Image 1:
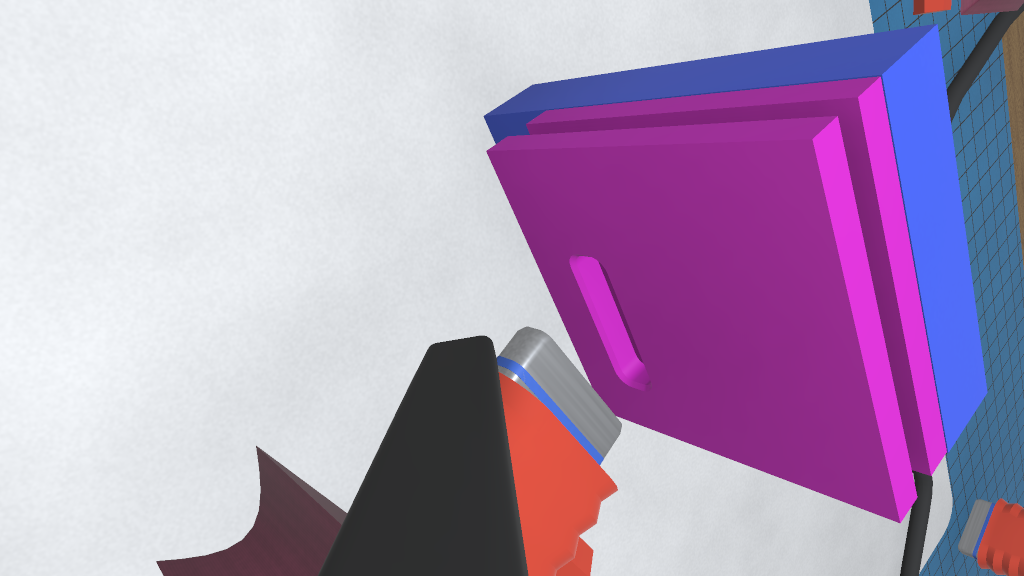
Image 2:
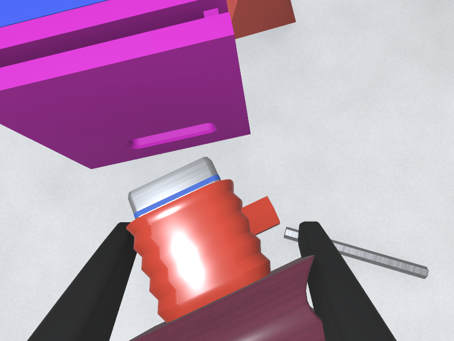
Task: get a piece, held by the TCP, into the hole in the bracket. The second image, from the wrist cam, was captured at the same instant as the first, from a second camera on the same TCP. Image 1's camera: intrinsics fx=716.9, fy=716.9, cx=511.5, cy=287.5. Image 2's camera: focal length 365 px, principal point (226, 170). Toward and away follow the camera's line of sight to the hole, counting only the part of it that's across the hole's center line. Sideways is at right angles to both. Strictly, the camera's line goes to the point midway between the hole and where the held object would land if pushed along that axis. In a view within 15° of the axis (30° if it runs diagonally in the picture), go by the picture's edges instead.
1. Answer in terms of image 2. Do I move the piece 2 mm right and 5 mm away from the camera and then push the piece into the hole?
No. Swing the piece's rear end 13° left and 3° away from the camera, pivoting on its tip. Then make that move, and slide it straight in.

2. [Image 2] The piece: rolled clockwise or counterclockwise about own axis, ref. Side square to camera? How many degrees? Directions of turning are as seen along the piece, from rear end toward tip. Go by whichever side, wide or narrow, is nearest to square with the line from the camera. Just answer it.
9° counterclockwise

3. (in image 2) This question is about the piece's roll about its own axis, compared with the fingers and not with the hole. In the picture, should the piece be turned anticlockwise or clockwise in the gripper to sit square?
clockwise

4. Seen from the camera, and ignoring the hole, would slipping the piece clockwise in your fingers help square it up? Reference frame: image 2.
Yes
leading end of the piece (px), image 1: (575, 378)
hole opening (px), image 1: (611, 325)
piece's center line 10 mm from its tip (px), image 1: (537, 432)
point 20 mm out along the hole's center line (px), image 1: (528, 402)
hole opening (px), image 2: (171, 136)
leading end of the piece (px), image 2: (169, 176)
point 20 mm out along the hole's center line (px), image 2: (181, 200)
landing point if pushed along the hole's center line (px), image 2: (162, 131)
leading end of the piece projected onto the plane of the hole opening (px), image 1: (632, 324)

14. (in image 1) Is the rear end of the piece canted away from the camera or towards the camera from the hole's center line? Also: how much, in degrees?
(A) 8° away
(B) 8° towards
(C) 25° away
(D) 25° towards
A

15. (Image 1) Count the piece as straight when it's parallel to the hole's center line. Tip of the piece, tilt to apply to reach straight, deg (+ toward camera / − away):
-8°
